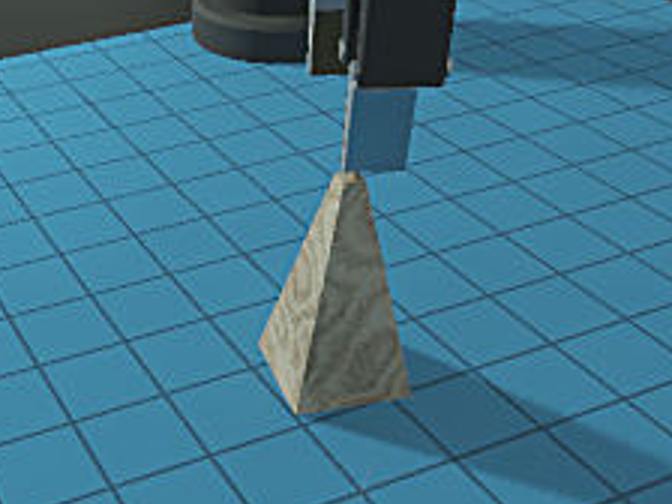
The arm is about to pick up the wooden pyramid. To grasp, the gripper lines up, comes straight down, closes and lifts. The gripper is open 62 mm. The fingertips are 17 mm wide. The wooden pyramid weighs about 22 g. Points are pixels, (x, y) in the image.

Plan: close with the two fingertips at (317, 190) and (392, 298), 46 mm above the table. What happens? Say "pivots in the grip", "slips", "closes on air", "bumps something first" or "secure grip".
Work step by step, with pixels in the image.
Way in: clear.
The fingers overlap it by 22 mm from their tips.
Width at the pads: 15 mm
Once gripped, the pads press on it about 15° from head-on.
Weight: about 22 g
Center of mass: (337, 316), 2 mm horizontally from the middle of where it's gripped
The pads can hold that.
Answer: secure grip
